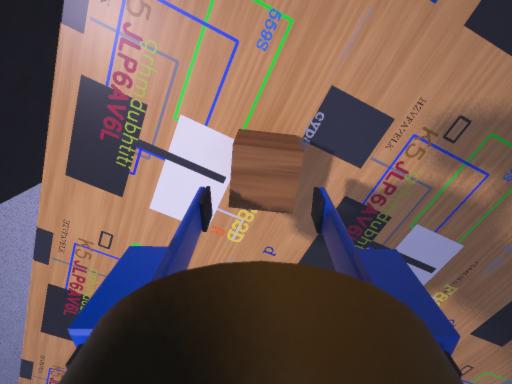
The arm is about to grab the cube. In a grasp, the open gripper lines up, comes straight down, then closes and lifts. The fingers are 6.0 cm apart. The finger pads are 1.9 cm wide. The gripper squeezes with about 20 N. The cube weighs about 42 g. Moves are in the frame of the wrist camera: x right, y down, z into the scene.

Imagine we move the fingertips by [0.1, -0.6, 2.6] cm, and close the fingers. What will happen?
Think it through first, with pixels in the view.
Open fingertips: [220, 190] and [306, 190]
Their height above the table: 2.1 cm
Way in: clear.
The fingers overlap it by 2.0 cm from their tips.
Width at the pads: 4.2 cm
Once gripped, the pads press on it head-on.
Weight: about 42 g
Center of mass: [264, 169], 1.6 cm horizontally from the middle of where it's gripped
The pads can hold that.
Answer: It's held firmly, and lifts cleanly.
